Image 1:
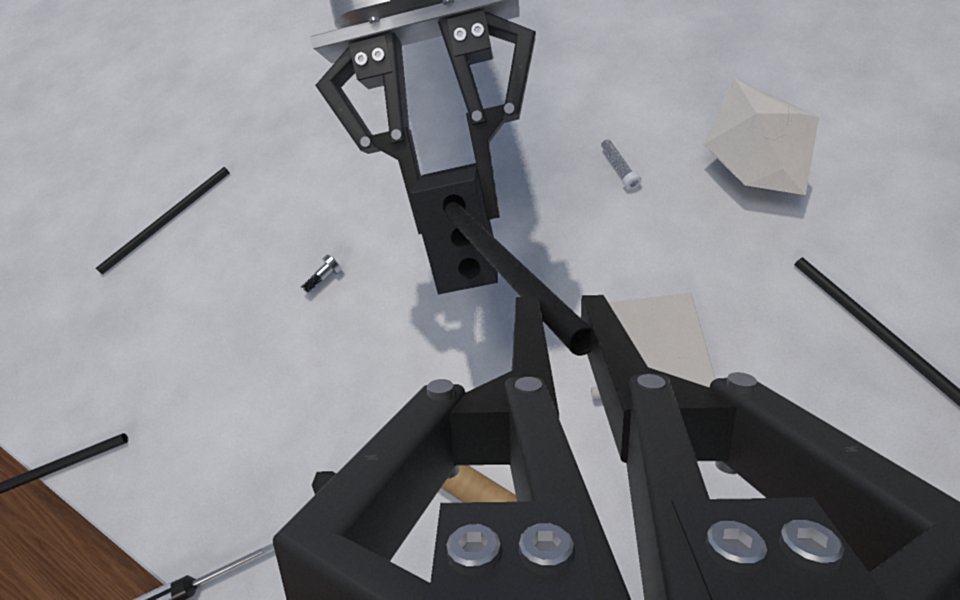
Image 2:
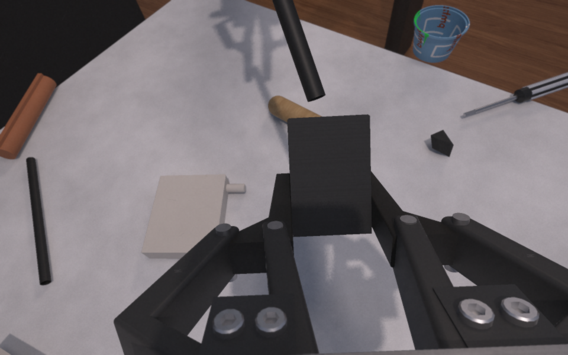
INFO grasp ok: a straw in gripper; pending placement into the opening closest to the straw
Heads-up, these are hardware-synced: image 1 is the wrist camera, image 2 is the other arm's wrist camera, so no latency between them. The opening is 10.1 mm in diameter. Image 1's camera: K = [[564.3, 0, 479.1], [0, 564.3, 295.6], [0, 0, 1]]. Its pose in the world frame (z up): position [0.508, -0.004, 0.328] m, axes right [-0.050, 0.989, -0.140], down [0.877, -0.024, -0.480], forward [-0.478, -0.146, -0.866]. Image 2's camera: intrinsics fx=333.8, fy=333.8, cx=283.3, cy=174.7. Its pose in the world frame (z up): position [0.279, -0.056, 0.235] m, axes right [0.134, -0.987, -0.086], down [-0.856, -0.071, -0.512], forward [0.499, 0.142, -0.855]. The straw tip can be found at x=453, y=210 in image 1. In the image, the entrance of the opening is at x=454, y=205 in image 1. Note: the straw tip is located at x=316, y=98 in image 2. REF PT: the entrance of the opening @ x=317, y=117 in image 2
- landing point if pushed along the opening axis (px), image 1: x=454, y=206
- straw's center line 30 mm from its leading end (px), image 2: x=289, y=19

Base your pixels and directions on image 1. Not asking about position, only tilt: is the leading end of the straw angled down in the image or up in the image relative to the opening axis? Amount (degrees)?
up, 0.1°
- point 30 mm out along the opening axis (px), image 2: x=314, y=32
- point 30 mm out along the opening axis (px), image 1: x=448, y=224

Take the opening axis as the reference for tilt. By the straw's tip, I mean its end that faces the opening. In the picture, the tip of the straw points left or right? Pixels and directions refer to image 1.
left

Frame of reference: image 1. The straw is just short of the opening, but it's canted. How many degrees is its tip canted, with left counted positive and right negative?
+17.3°
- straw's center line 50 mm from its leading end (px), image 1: x=487, y=245
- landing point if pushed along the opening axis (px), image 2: x=317, y=117
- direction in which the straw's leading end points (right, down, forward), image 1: [-0.27, -0.37, 0.89]
